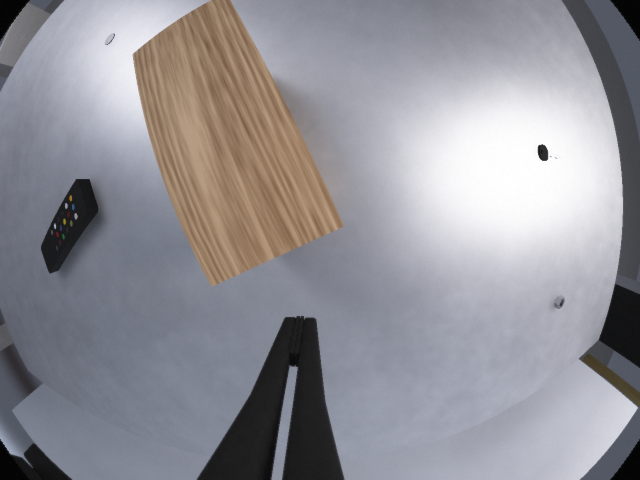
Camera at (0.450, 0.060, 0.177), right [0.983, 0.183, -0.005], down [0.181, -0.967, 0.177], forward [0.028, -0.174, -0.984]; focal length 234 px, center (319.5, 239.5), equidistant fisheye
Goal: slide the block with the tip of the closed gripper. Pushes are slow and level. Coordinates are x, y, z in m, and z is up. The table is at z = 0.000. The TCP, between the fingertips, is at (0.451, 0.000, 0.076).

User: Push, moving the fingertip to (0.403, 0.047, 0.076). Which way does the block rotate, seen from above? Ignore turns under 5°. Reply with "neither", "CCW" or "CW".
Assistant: CW

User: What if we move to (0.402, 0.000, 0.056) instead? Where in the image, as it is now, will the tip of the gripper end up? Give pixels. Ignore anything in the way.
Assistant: (222, 288)

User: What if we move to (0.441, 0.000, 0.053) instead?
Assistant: (287, 300)

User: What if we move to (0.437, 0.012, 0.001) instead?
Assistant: (293, 256)

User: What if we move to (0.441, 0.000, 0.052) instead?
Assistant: (287, 298)

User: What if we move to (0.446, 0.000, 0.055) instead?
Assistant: (294, 302)

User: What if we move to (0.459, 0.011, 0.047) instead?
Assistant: (321, 284)

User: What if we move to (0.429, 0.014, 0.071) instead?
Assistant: (262, 284)

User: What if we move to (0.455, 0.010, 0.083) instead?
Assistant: (312, 312)
